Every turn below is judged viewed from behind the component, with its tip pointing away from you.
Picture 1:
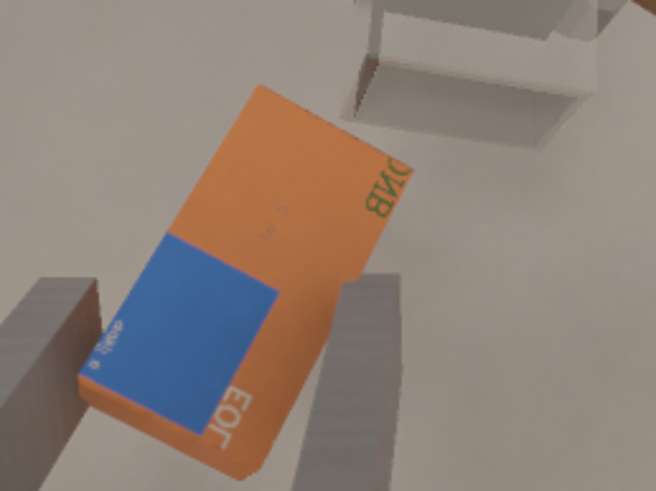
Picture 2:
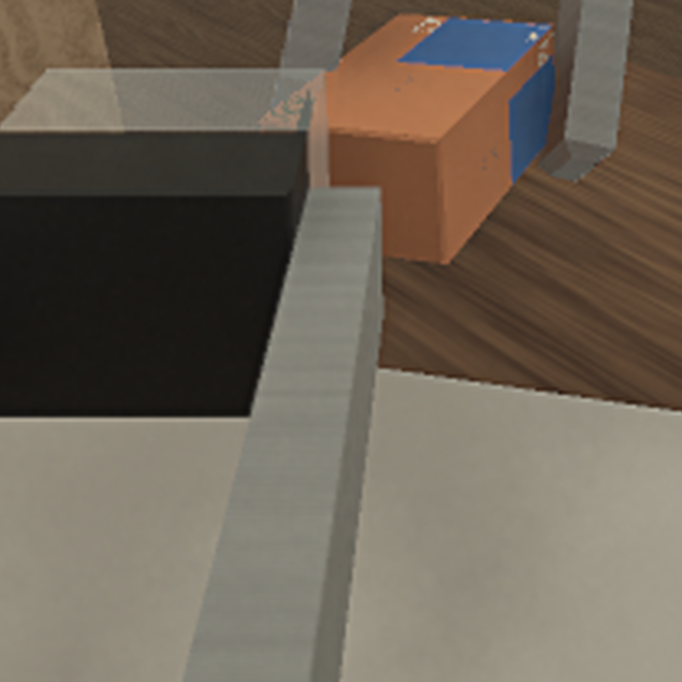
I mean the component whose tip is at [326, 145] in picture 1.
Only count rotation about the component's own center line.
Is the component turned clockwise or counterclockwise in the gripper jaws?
Clockwise

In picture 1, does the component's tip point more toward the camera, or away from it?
Away

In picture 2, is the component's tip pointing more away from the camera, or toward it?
Toward
